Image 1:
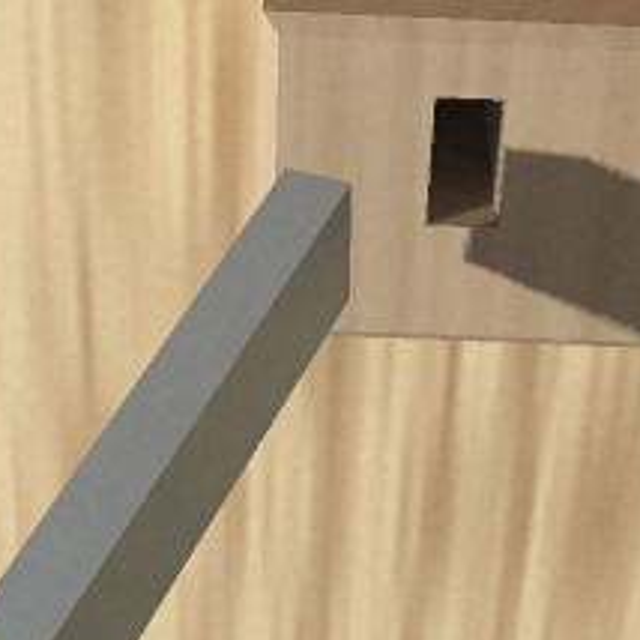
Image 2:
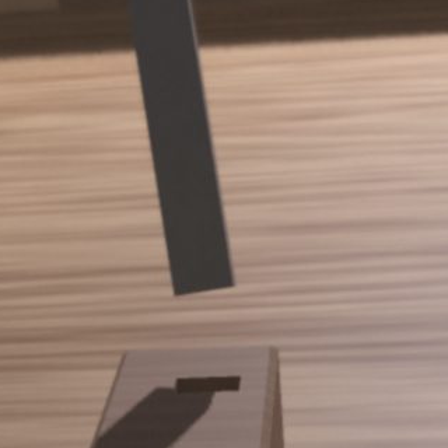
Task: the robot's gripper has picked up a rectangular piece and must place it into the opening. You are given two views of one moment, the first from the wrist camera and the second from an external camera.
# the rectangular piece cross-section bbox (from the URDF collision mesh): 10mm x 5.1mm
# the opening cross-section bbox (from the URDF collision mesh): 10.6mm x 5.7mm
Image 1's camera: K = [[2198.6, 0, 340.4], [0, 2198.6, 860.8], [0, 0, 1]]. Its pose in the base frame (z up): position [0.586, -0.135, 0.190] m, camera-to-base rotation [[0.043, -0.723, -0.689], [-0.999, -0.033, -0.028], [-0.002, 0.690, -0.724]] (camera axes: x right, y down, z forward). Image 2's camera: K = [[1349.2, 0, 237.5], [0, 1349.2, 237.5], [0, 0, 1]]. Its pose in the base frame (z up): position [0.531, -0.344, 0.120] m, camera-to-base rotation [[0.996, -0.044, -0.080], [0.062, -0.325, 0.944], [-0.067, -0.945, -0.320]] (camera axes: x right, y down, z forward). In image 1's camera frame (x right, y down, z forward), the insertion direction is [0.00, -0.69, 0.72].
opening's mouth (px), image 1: [466, 164]
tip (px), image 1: [318, 234]
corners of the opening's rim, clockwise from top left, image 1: [434, 96], [510, 100], [497, 228], [425, 225]
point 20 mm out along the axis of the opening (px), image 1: [477, 293]
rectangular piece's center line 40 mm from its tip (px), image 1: [91, 580]
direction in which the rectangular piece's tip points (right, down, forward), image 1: [0.35, -0.72, 0.60]
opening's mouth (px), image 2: [207, 384]
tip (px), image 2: [205, 291]
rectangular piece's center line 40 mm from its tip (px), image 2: [167, 54]
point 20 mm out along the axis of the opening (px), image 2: [197, 267]
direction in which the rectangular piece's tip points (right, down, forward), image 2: [0.16, 0.99, -0.03]
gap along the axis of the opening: 12 mm
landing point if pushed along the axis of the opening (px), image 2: [210, 355]
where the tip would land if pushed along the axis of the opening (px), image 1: [319, 162]
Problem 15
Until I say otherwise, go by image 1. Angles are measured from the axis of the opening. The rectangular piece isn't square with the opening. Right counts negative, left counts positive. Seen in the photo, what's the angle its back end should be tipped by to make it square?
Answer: -21°
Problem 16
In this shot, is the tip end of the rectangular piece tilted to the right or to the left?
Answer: It's tilted to the right.
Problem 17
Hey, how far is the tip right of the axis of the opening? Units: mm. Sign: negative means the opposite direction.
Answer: -11
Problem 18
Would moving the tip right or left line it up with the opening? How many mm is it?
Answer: right, 11 mm
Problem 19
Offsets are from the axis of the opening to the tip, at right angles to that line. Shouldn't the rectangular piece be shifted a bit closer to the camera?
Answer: No
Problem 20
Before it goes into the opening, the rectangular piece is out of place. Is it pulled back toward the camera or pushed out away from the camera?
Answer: Pulled back
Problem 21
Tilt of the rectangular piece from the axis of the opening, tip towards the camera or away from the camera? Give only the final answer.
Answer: towards
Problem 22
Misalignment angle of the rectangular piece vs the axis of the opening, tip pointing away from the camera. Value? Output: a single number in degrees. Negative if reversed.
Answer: -5
